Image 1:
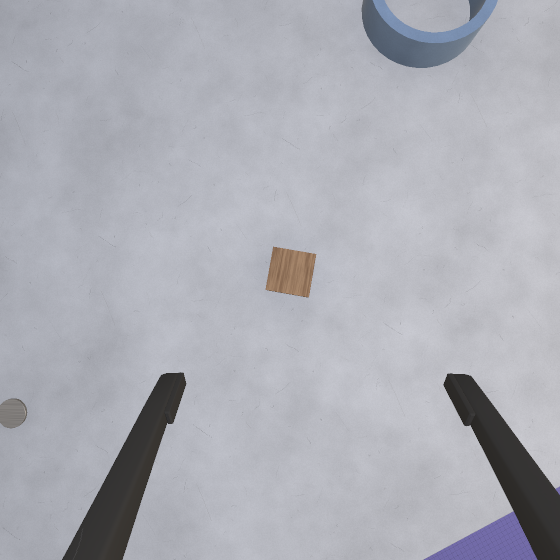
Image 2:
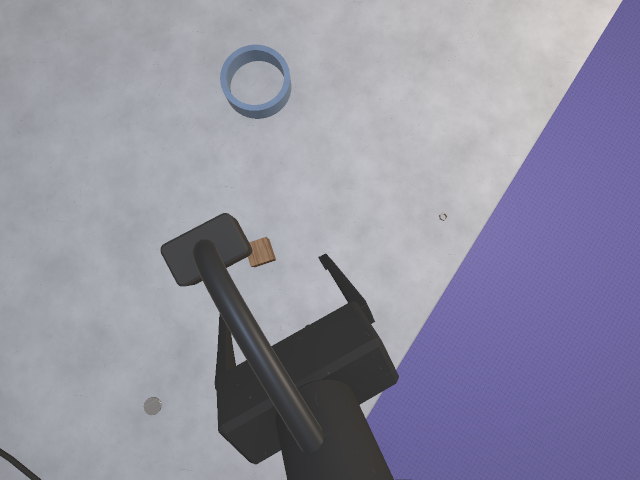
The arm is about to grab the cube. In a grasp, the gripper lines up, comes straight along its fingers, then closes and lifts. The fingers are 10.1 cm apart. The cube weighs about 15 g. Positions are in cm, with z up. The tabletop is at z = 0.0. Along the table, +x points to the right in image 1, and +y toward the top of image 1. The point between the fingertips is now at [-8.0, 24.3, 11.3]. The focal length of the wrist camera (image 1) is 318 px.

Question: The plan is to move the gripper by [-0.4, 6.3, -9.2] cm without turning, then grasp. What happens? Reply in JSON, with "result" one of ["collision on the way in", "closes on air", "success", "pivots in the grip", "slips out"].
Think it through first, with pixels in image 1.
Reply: Open fingertips: [223, 251] and [369, 250]
Their height above the table: 2.1 cm
Way in: clear.
The fingers overlap it by 1.3 cm from their tips.
Width at the pads: 3.0 cm
Once gripped, the pads press on it about 5° from head-on.
Weight: about 15 g
Center of mass: [290, 273]
The pads can hold that.
Answer: {"result": "success"}

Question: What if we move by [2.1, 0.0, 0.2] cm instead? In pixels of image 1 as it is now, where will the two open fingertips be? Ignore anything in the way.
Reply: [237, 379] and [503, 380]

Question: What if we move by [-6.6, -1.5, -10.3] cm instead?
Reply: [139, 362] and [279, 362]

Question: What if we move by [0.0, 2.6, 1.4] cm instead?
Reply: [173, 311] and [462, 311]

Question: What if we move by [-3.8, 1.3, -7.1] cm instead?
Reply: [161, 326] and [324, 326]

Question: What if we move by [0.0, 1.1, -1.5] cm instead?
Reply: [196, 344] and [427, 344]
